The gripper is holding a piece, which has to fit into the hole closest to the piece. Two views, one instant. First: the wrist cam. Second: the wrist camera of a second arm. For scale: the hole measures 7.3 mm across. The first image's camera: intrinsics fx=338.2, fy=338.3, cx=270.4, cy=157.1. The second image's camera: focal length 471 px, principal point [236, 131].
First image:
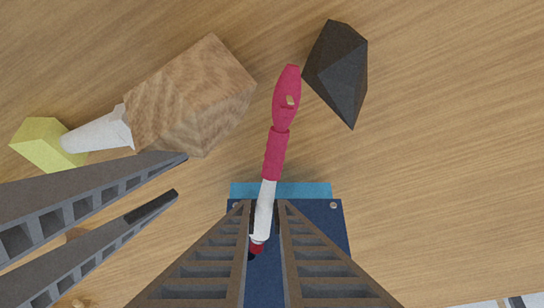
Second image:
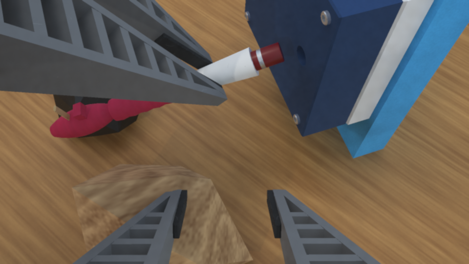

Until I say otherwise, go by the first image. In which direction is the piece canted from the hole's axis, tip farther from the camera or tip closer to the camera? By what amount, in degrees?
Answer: closer, 20.9°
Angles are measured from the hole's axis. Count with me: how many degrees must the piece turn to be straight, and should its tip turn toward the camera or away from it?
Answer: 20.9 degrees, away from the camera.
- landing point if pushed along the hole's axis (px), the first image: [256, 254]
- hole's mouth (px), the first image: [248, 254]
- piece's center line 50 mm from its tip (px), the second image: [151, 97]
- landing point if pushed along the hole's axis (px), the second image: [297, 47]
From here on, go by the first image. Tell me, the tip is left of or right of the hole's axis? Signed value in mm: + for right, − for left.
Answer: 3.6
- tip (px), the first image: [255, 249]
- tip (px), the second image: [281, 51]
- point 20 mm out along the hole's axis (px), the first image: [247, 235]
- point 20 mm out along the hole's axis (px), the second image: [246, 70]
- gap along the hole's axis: 5.9 mm
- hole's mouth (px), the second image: [301, 55]
